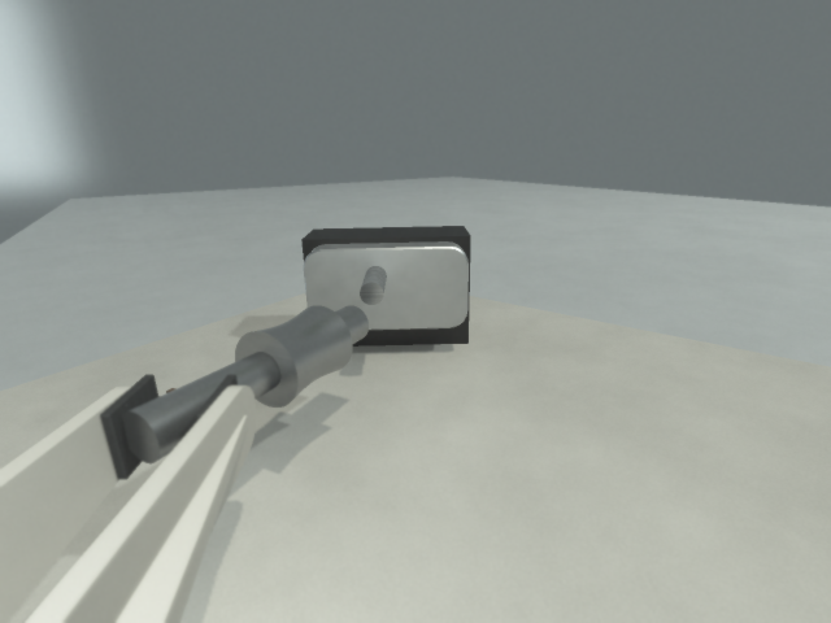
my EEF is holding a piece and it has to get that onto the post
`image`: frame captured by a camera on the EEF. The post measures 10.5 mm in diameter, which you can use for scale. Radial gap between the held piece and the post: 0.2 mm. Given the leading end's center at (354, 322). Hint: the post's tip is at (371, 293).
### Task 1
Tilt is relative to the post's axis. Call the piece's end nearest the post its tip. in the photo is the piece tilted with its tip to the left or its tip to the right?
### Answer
right
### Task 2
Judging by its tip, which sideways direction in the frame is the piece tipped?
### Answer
Right
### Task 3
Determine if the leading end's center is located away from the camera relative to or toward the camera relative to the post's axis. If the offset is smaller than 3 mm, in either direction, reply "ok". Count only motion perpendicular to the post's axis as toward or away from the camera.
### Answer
away
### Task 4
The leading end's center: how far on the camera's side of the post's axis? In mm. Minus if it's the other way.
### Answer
-7.8
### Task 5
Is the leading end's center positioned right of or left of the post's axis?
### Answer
left
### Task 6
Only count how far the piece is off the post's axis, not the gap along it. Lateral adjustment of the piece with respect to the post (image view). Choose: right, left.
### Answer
Right
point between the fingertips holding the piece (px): (196, 403)
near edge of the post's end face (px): (374, 282)
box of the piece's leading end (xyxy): [339, 305, 369, 339]
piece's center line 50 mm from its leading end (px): (264, 370)
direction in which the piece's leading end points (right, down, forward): [0.44, -0.28, 0.85]
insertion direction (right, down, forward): [-0.01, -0.34, 0.94]
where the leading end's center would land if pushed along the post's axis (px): (358, 307)
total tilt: 27°
